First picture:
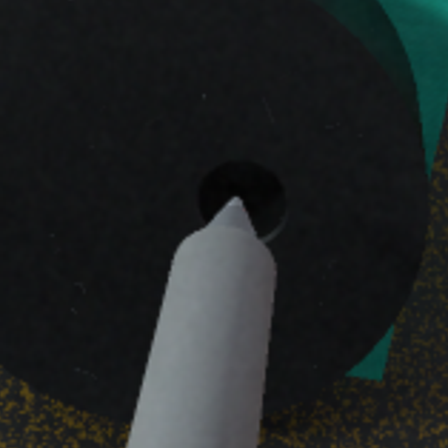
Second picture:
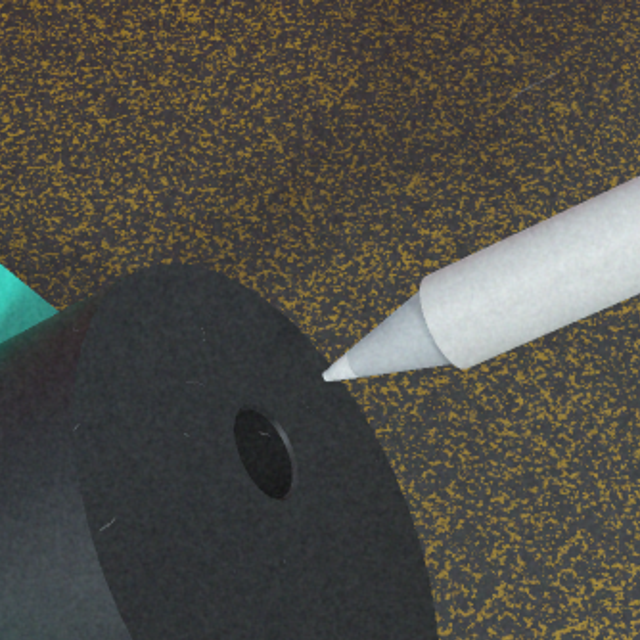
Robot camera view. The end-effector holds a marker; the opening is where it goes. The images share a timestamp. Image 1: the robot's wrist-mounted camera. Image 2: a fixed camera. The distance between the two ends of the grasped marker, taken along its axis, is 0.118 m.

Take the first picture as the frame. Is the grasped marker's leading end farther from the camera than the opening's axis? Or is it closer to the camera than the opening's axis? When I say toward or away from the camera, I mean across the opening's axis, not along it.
Closer

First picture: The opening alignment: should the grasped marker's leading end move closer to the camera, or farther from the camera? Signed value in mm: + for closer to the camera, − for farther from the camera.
-10.1
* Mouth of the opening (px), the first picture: [241, 204]
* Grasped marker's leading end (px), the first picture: [236, 201]
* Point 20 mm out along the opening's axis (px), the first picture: [232, 260]
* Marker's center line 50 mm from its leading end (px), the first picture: [203, 386]
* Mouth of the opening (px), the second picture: [266, 452]
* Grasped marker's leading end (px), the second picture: [325, 377]
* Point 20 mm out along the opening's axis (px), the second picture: [368, 406]
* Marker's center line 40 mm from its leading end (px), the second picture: [555, 273]
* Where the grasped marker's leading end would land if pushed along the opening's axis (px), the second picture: [226, 423]
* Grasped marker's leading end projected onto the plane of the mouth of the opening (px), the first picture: [245, 150]

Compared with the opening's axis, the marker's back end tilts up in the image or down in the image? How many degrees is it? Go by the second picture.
Down, 1°
